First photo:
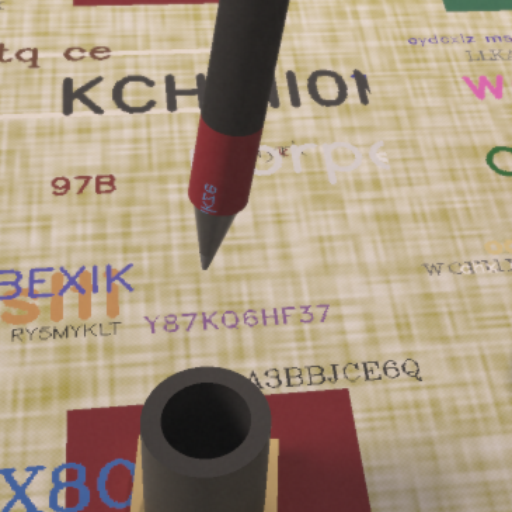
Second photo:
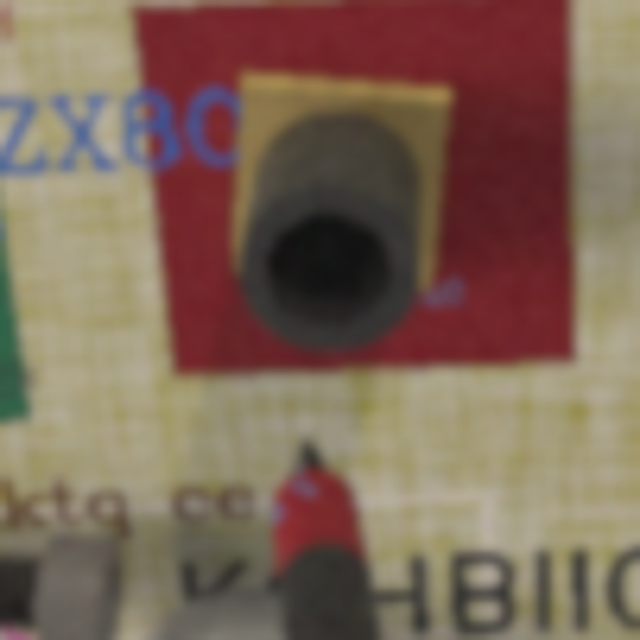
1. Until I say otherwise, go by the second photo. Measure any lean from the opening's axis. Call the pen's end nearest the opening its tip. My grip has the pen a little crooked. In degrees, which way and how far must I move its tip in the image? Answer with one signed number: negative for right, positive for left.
-7°
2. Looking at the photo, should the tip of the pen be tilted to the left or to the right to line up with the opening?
To the right.
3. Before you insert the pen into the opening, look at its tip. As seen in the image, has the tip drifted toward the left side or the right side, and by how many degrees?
The left side, 7 degrees
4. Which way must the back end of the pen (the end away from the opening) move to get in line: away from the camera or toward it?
Away from the camera
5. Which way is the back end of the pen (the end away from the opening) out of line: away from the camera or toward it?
Toward it
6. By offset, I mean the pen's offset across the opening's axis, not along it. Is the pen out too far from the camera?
Yes
